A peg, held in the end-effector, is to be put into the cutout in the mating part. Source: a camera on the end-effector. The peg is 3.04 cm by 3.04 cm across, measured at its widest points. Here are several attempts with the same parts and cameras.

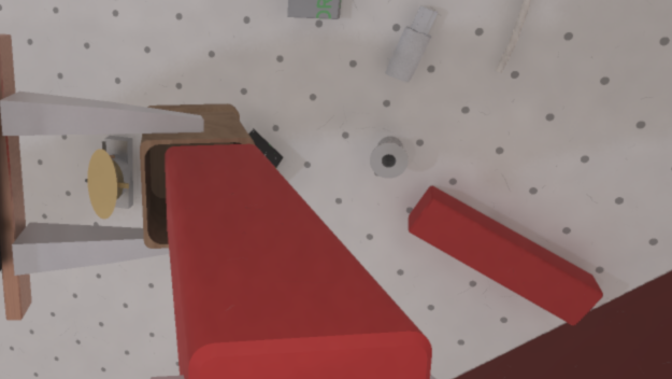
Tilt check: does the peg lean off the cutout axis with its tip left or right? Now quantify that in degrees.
2° left

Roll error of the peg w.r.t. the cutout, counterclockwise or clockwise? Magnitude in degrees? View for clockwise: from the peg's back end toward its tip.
0°
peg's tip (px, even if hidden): [212, 190]
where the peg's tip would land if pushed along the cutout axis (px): [212, 189]
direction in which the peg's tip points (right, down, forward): [-0.09, -0.25, 0.96]

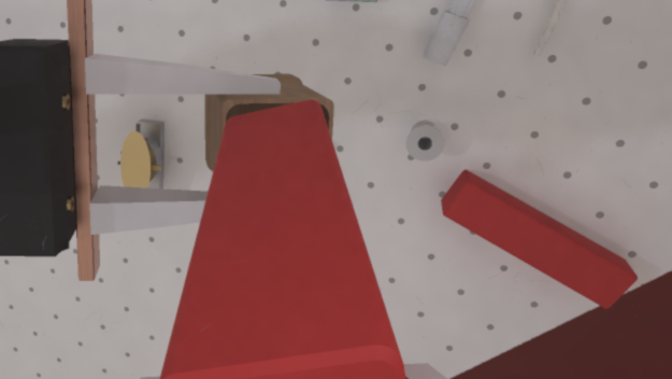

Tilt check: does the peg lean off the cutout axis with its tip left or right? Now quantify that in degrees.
9° right

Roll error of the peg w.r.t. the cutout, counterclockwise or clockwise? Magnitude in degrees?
14° counterclockwise
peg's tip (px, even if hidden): [280, 152]
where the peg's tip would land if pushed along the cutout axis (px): [276, 147]
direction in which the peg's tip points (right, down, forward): [0.10, -0.36, 0.93]

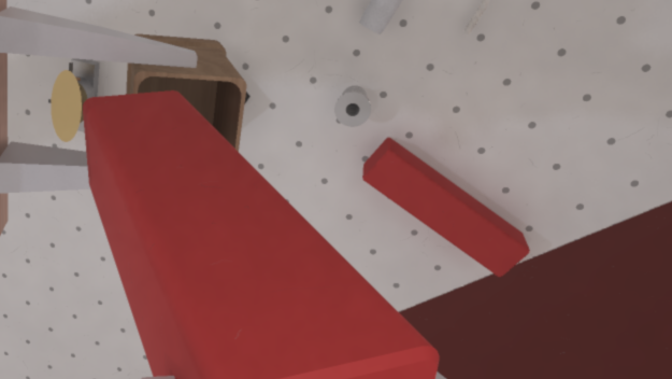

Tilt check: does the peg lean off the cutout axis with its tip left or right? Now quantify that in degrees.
10° left

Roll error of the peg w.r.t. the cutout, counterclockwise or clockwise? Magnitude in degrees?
6° counterclockwise
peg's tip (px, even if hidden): [135, 140]
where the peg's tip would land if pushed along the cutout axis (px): [134, 126]
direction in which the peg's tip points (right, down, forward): [-0.30, -0.40, 0.87]

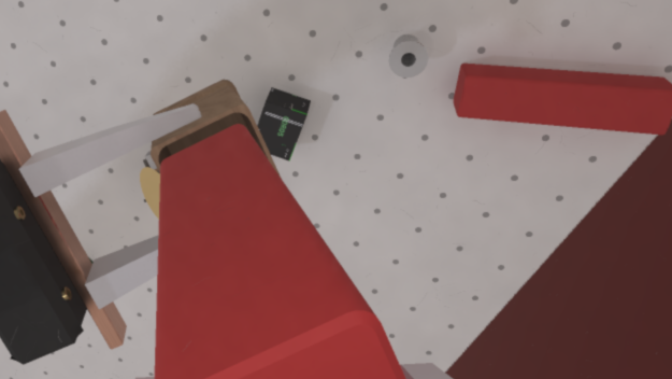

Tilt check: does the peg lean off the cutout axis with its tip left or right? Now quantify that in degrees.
0°

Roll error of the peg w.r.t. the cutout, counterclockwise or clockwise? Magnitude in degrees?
0°
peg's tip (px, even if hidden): [220, 181]
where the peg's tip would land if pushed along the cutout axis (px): [216, 171]
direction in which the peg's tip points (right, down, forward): [-0.07, -0.28, 0.96]

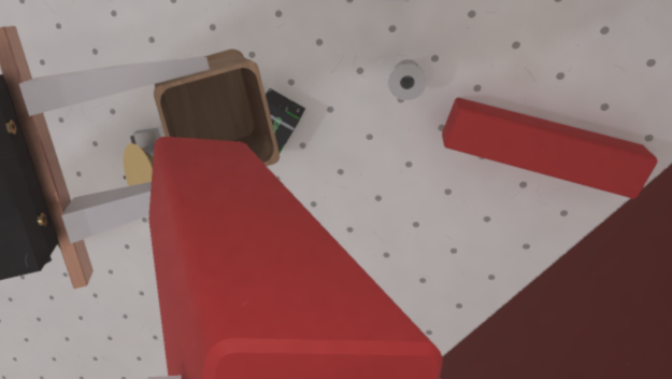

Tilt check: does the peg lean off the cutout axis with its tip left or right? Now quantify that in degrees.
4° left

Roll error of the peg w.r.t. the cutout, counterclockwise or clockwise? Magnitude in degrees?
21° clockwise
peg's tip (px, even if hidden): [198, 184]
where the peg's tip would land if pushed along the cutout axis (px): [195, 171]
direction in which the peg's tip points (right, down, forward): [-0.13, -0.27, 0.95]

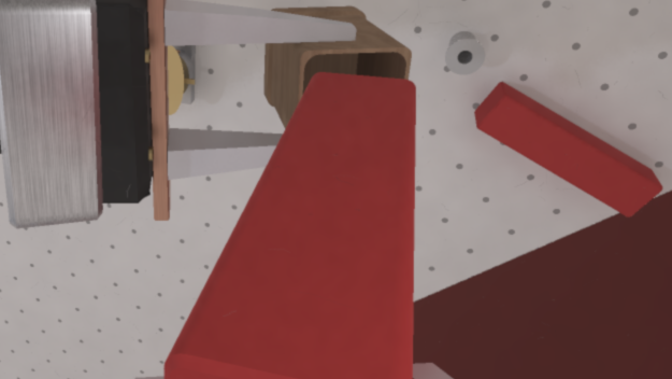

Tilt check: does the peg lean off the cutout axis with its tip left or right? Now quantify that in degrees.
21° right

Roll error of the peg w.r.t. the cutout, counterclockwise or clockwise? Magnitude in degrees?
1° clockwise
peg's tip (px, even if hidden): [357, 122]
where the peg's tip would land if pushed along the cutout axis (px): [339, 99]
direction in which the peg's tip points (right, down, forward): [0.30, -0.44, 0.85]
